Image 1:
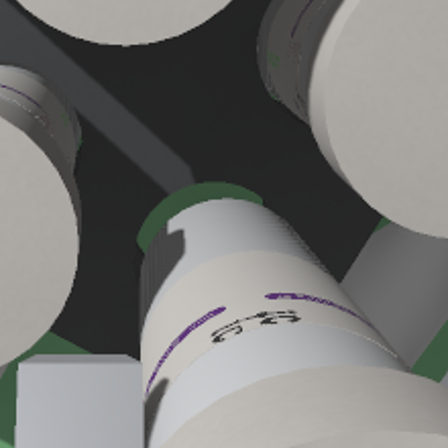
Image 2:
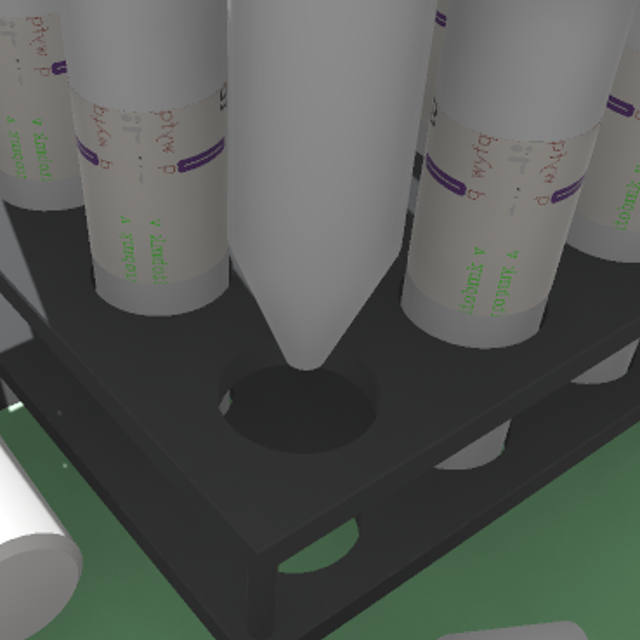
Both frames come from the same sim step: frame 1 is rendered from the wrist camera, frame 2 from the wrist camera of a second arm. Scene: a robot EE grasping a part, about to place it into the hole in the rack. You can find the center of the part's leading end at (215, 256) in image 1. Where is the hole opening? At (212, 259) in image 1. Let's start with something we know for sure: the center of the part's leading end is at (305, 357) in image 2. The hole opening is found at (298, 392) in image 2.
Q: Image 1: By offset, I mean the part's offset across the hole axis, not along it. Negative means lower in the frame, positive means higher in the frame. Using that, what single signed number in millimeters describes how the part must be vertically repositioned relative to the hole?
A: -2.2 mm
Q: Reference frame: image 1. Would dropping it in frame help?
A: Yes
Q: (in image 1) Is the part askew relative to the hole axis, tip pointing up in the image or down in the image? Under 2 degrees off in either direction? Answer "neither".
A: Down
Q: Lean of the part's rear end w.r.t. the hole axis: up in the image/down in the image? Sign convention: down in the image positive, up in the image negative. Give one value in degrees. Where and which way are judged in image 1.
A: -3.4
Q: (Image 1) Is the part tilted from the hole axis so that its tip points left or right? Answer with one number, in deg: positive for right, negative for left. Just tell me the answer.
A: +1.0
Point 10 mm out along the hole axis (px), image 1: (217, 274)
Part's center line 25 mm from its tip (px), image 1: (226, 287)
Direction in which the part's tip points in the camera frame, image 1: [0.00, -0.22, 0.98]
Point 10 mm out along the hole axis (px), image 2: (301, 347)
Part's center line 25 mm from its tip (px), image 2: (315, 222)
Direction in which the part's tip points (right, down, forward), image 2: [-0.01, 0.74, 0.68]
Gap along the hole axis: 5.9 mm
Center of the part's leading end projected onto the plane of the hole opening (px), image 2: (303, 383)
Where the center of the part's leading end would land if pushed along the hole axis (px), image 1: (212, 247)
